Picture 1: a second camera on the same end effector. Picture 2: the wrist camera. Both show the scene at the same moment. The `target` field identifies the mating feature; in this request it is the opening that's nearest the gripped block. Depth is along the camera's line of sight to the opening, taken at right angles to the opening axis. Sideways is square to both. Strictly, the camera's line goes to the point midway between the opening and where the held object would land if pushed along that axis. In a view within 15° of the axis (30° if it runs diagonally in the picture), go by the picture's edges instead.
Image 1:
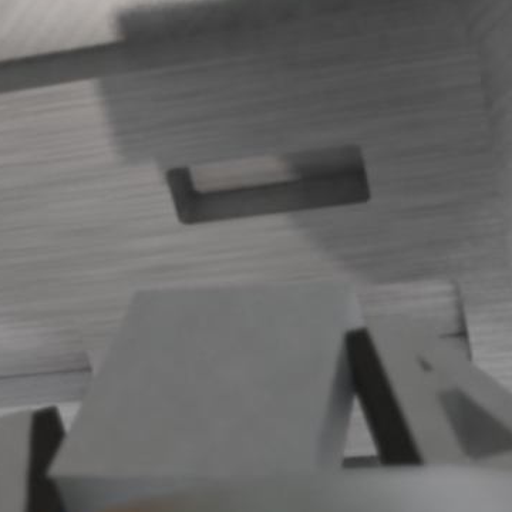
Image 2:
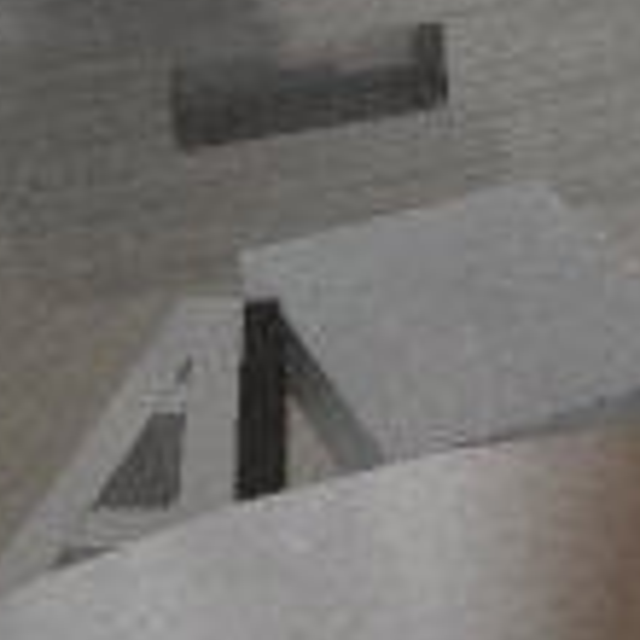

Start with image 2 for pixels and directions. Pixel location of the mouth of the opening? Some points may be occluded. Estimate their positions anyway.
(310, 86)

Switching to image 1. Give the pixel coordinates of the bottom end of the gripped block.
(248, 314)

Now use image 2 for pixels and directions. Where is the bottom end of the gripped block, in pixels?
(397, 255)

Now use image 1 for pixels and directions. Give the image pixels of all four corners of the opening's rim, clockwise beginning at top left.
(164, 169), (359, 142), (372, 202), (180, 225)

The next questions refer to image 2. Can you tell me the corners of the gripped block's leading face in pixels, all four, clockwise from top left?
(239, 250), (540, 176), (540, 257), (248, 335)

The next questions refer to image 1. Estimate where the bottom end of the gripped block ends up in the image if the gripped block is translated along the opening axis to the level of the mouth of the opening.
(271, 177)

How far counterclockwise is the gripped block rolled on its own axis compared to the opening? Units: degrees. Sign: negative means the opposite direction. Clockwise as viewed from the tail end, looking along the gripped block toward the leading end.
0

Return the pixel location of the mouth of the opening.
(267, 185)

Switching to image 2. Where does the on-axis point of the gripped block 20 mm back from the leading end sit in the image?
(524, 402)

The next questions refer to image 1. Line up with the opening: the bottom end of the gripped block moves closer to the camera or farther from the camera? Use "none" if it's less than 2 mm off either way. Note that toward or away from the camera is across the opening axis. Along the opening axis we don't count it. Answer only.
none

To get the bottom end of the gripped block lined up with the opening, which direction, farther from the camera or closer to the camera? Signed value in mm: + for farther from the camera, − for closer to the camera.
+1

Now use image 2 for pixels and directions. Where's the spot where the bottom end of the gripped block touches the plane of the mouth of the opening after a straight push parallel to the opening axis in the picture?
(302, 99)

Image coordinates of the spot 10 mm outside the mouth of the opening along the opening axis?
(342, 137)

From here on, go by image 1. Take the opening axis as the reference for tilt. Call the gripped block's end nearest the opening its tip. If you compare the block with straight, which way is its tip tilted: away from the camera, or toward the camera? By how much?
Toward the camera, 2 degrees

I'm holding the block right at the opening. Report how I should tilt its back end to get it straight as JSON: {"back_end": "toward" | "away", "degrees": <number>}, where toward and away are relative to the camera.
{"back_end": "toward", "degrees": 2}

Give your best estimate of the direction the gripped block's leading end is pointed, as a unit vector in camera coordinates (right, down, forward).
[0.26, -0.44, 0.86]

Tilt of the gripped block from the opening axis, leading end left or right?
right

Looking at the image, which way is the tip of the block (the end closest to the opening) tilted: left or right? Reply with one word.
right
